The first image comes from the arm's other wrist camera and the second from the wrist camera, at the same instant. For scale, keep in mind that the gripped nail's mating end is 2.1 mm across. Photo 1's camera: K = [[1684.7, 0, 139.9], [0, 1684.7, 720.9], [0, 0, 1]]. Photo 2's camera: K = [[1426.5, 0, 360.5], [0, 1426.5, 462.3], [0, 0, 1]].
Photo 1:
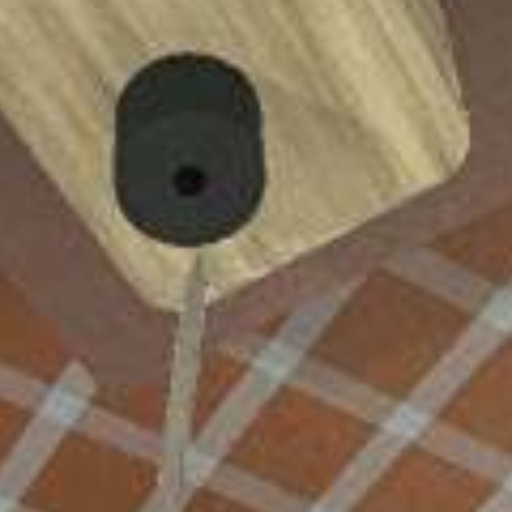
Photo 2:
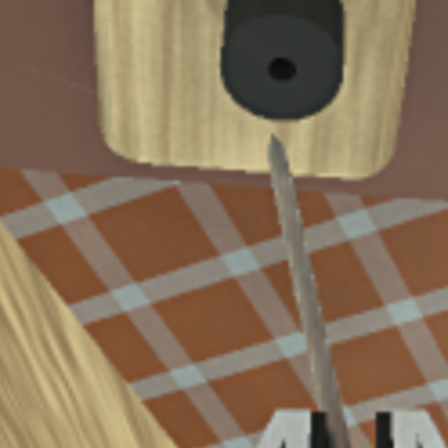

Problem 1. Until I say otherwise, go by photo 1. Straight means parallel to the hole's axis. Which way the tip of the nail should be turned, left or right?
It should be turned to the left.
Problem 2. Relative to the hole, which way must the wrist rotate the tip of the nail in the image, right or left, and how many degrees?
Left, 6 degrees
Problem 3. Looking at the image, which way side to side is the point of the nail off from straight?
Right
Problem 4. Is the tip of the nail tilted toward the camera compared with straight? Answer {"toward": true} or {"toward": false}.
{"toward": true}
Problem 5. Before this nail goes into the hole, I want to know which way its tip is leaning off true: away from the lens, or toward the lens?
Toward the lens
